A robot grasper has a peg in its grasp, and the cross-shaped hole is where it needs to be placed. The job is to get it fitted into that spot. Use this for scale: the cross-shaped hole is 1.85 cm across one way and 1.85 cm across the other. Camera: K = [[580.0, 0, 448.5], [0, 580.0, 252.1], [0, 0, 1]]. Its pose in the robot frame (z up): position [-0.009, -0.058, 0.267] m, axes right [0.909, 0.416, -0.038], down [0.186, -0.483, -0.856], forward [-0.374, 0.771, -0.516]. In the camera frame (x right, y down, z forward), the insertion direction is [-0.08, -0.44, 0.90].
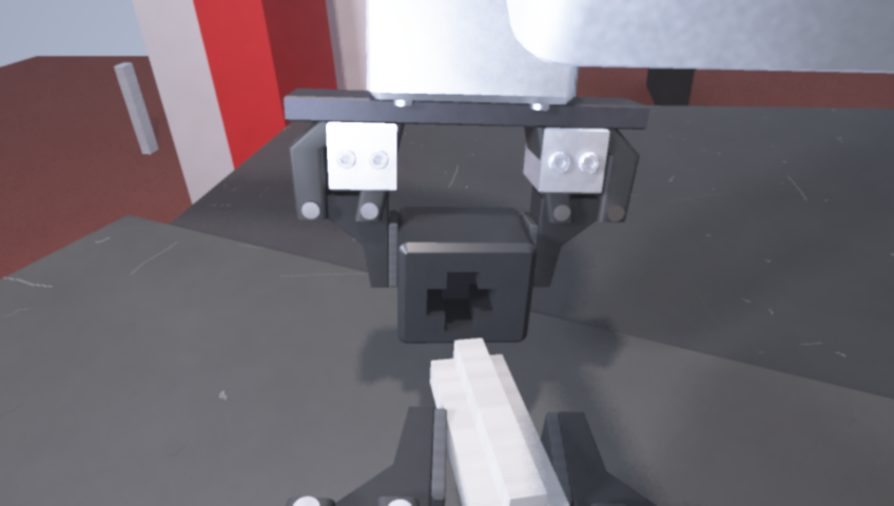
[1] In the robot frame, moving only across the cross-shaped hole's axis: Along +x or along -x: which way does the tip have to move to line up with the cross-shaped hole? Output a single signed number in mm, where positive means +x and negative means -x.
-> 1.4

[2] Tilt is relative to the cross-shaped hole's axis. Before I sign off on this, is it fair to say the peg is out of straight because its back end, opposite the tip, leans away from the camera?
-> Yes

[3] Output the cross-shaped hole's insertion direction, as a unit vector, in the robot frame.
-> [-0.49, 0.87, -0.09]

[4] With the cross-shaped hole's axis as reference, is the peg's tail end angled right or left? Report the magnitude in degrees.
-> Right, 6°

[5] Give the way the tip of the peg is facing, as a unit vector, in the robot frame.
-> [-0.59, 0.81, -0.03]

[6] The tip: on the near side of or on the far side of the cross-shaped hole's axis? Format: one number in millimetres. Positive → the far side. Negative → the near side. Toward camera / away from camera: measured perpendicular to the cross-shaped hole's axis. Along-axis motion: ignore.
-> 1.0

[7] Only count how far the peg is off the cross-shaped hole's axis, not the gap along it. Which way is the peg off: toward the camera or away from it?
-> Away from the camera, 1.0 mm.
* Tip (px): [466, 368]
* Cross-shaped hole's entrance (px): [461, 302]
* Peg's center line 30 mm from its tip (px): [503, 475]
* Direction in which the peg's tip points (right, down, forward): [-0.20, -0.48, 0.86]
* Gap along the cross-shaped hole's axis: 26.6 mm
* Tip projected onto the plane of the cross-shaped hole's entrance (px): [455, 307]
